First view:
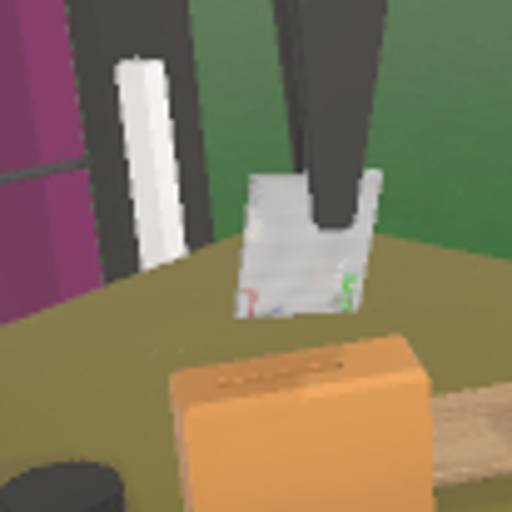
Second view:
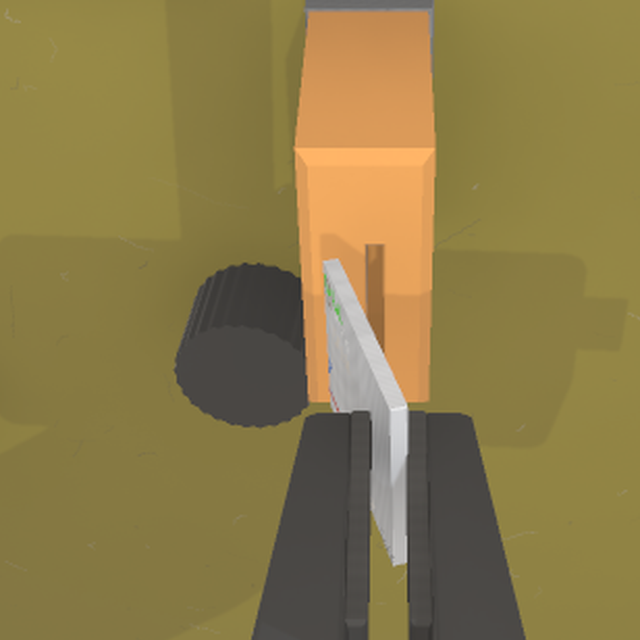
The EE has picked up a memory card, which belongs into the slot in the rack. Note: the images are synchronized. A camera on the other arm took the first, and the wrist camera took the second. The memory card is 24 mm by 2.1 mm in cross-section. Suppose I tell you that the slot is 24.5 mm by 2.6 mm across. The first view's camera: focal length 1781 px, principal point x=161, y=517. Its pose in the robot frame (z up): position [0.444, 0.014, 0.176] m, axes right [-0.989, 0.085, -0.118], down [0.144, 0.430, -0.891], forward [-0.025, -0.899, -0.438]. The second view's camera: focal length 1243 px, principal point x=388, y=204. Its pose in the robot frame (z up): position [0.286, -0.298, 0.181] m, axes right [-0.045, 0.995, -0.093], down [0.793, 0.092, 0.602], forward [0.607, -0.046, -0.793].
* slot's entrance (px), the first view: x=279, y=375
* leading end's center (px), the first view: x=296, y=311
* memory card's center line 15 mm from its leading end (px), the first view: x=305, y=249
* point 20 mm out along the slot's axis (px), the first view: x=272, y=280
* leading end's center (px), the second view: x=333, y=333
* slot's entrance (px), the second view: x=375, y=310
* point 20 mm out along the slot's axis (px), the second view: x=373, y=412
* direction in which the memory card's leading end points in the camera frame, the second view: [-0.28, -0.48, 0.83]
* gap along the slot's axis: 10 mm
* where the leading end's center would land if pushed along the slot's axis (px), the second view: x=336, y=283
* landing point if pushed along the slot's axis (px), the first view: x=300, y=358
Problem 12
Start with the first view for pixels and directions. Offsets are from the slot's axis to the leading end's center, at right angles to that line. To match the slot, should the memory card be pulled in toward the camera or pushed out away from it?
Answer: Pulled in
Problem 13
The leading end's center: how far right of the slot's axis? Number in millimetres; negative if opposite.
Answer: 4
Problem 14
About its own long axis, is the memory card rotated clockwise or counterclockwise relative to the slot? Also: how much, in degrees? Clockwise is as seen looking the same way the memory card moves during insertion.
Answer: 0 degrees
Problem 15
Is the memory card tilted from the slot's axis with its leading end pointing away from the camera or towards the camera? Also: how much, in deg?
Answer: 15 degrees away
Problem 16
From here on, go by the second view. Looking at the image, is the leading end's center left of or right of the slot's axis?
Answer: left
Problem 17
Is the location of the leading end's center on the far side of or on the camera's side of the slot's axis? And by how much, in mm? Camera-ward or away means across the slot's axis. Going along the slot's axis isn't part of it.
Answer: 5 mm to the camera's side
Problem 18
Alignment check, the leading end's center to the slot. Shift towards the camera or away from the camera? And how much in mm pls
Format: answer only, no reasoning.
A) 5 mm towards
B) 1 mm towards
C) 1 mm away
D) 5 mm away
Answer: D
